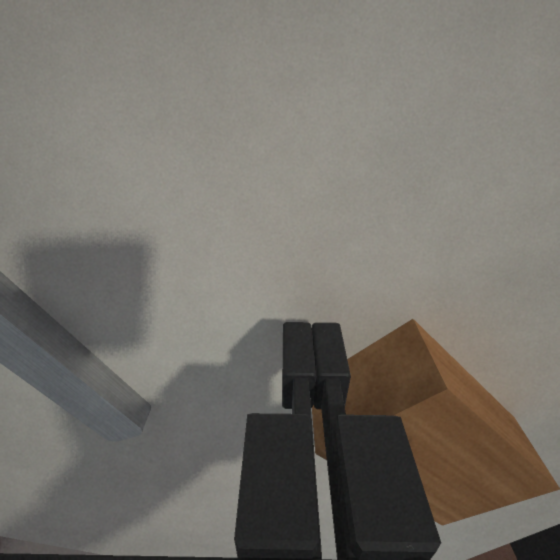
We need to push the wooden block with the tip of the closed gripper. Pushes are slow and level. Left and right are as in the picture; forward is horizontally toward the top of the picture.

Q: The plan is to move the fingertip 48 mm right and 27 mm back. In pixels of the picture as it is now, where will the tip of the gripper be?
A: [431, 390]

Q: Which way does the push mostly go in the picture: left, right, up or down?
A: right

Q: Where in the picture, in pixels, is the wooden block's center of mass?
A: [429, 433]

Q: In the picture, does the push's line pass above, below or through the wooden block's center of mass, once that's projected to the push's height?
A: Above it

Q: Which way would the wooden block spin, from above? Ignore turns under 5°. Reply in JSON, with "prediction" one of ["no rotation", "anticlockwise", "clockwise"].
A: {"prediction": "clockwise"}
